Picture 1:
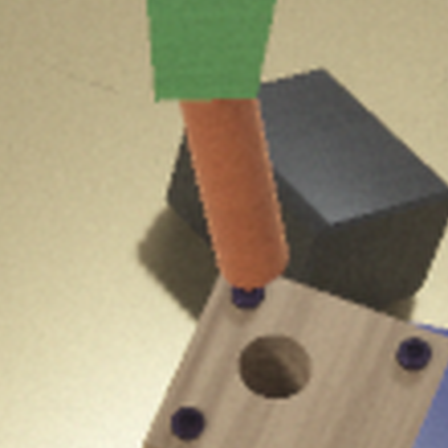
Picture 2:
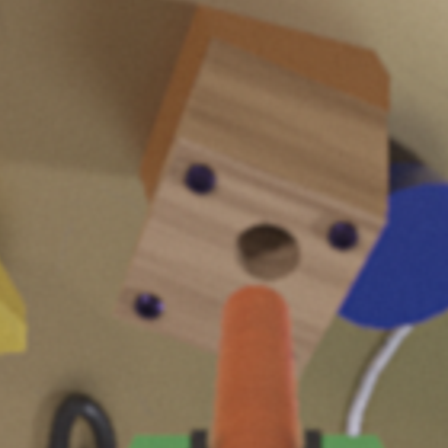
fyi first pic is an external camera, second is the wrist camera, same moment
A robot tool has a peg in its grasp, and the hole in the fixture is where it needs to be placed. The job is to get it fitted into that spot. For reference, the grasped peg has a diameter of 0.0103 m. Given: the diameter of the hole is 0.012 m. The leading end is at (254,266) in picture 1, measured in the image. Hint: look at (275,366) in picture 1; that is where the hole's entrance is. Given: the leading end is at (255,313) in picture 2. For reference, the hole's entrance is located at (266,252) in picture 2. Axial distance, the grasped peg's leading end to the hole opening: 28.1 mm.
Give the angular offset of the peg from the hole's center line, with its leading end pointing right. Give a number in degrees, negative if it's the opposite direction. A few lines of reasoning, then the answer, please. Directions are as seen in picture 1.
Leading end at (254,266)
30 mm back along its center line: (225,133)
If it were straight, that would be at (283,146)
The difference has a component of 60.4 px left
At about 7.26 px/mm, that's 60.4 / 7.26 = 8.3 mm
Its rear end leans asin(8.3 / 30) = 16° that way, so its leading end points right
So: +16
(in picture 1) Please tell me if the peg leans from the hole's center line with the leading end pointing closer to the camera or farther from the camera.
Closer
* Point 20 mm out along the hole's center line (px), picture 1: (293,300)
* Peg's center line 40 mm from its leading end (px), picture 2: (255,431)
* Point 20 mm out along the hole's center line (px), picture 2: (255,319)
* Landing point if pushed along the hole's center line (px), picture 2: (272,217)
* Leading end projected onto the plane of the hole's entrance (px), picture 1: (231,361)
